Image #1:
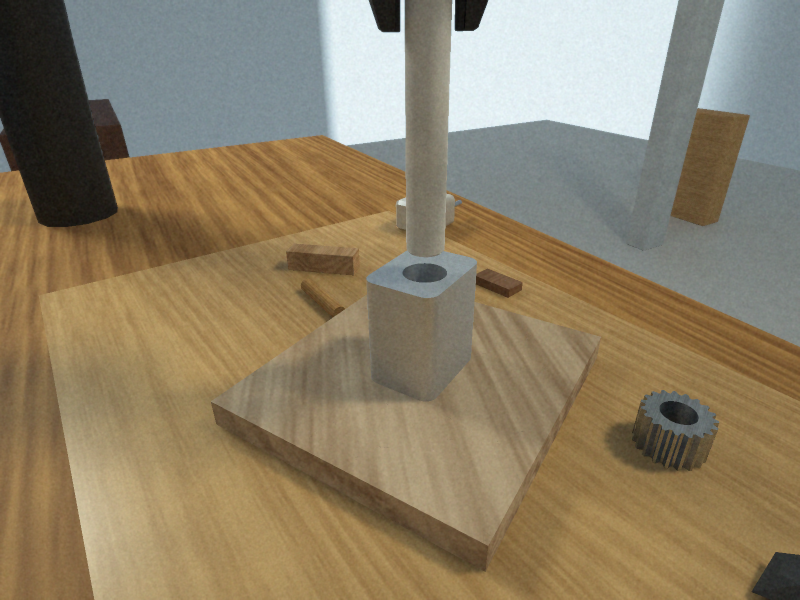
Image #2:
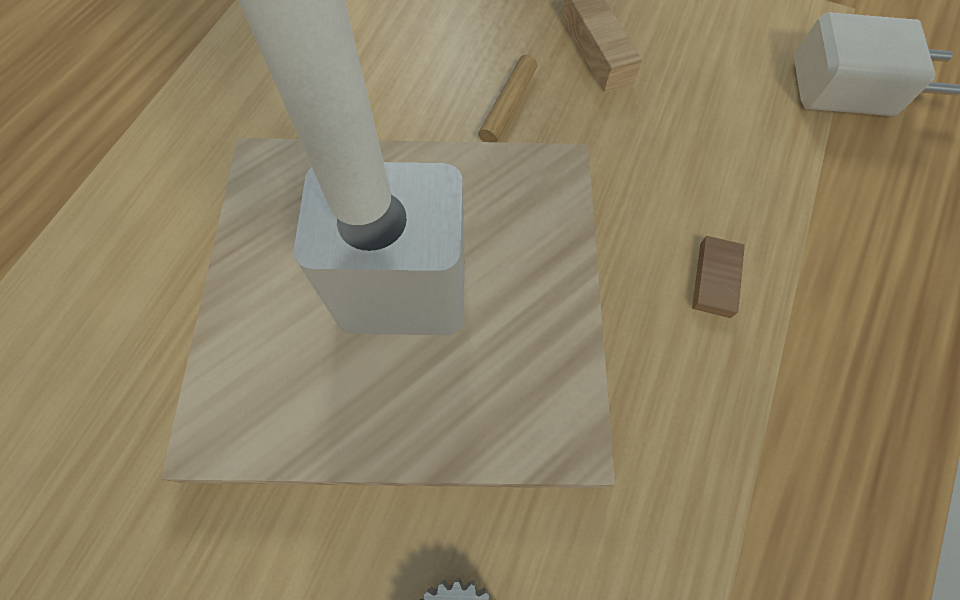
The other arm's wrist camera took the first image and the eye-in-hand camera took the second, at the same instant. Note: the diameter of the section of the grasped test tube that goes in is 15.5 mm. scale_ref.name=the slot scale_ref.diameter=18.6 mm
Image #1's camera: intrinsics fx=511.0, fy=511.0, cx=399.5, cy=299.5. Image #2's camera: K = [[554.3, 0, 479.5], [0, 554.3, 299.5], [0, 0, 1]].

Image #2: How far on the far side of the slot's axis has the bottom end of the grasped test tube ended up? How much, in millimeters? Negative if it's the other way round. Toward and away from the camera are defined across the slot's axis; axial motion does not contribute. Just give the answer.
-0.4
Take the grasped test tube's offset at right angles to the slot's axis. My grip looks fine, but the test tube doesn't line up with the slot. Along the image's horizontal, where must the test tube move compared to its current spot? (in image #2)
To the right of it.
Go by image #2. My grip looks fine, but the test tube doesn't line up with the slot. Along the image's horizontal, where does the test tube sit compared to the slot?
To the left of it.
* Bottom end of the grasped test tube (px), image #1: [425, 250]
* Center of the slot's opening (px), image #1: [424, 272]
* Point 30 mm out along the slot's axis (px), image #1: [425, 202]
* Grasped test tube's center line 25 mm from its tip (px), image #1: [426, 189]
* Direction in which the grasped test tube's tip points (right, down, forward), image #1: [0.01, 0.88, 0.48]
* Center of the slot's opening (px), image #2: [371, 219]
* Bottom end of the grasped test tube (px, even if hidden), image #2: [360, 200]
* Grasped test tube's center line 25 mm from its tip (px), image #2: [338, 133]
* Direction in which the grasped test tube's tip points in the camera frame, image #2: [-0.01, 0.39, 0.92]
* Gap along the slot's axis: 10.6 mm
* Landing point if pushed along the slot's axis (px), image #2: [368, 222]
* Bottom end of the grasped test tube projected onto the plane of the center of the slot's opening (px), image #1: [425, 273]
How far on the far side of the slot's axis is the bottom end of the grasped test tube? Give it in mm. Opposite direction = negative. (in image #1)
-1.2
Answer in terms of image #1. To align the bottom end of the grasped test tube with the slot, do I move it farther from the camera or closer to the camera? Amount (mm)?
1.2 mm farther
